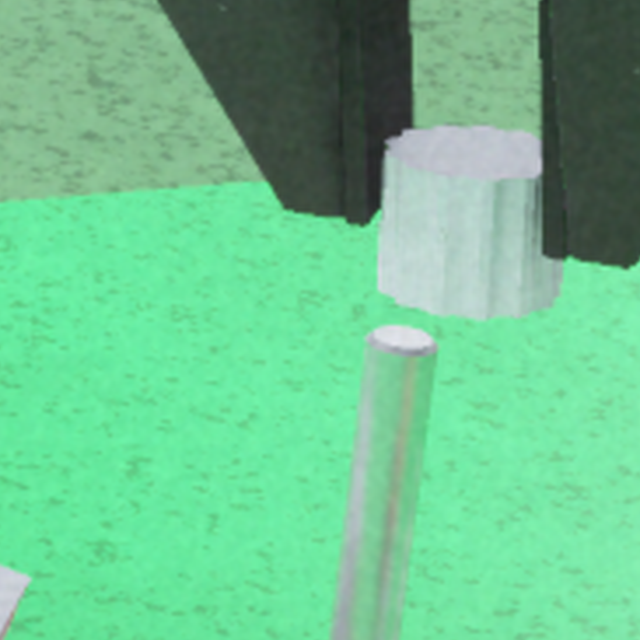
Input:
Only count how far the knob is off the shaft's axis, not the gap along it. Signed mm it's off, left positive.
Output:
-5 mm
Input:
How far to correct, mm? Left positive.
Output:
5 mm
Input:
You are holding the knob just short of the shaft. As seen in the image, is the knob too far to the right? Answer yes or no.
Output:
Yes
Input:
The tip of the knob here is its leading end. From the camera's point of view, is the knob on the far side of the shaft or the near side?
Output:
The near side
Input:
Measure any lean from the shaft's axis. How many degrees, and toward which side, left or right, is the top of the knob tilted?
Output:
4 degrees, left
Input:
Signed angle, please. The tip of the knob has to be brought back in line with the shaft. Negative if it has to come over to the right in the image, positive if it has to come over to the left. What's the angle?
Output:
4°
